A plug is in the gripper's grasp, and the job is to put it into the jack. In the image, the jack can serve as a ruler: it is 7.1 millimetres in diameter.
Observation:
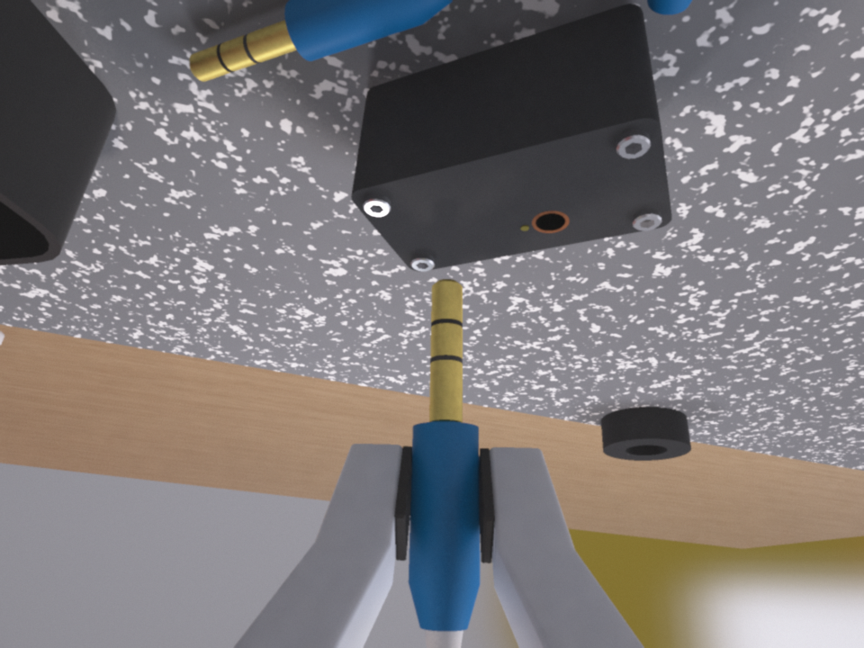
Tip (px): [447, 283]
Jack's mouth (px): [550, 222]
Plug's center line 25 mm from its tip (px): [445, 401]
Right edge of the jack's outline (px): [565, 221]
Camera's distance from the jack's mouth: 14.7 cm
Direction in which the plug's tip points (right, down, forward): [0.02, -0.94, 0.34]
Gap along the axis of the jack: 24.9 mm
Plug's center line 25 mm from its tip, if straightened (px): [440, 397]
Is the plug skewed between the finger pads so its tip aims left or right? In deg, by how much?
1 degree left
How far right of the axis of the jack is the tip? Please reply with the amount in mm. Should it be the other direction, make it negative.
-22.9
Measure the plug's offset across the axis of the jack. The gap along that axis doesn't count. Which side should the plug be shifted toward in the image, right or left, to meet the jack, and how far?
Right, 22.9 mm
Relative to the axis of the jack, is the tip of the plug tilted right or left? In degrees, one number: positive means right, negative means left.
-2
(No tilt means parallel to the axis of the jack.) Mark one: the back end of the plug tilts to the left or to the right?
right
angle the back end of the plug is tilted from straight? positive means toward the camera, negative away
-7°
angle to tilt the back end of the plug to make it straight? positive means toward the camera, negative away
+7°
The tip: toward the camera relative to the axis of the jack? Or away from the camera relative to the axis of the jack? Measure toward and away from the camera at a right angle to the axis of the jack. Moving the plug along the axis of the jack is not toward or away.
Toward
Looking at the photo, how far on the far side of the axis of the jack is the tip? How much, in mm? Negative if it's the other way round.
-13.1
